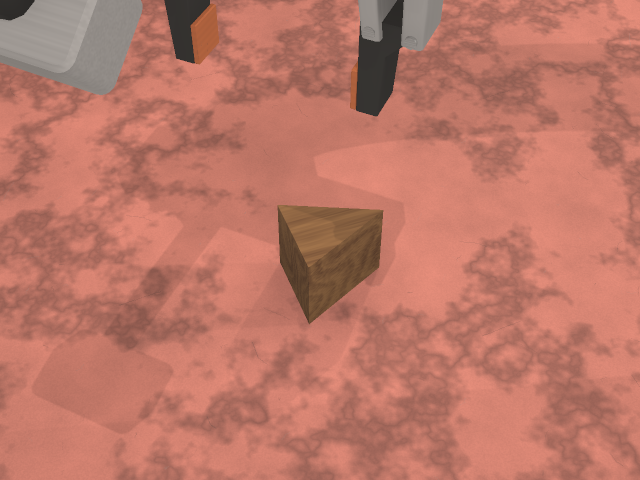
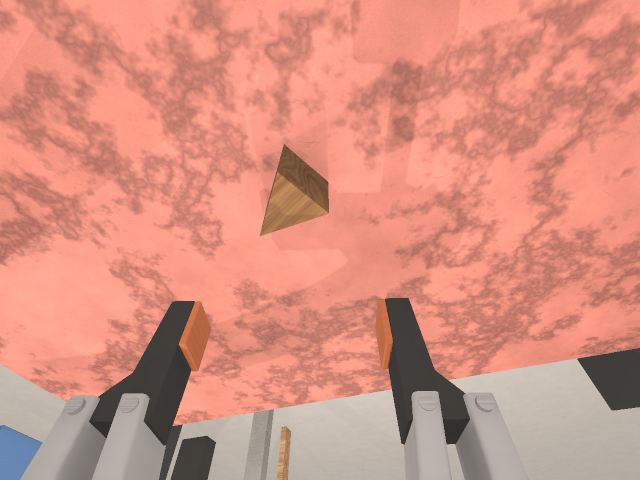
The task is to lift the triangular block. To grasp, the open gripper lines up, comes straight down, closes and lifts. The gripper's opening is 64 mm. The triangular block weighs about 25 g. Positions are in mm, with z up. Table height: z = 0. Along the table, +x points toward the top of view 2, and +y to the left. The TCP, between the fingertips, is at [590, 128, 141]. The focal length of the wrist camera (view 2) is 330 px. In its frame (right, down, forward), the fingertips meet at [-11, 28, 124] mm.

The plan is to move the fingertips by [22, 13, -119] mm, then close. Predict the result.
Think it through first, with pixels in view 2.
Open fingertips: [231, 139] and [334, 136]
Their height above the table: 22 mm
Way in: clear.
Between the pads: nothing. They close 5 mm to the side of it.
Answer: The fingers miss it, and close on air.
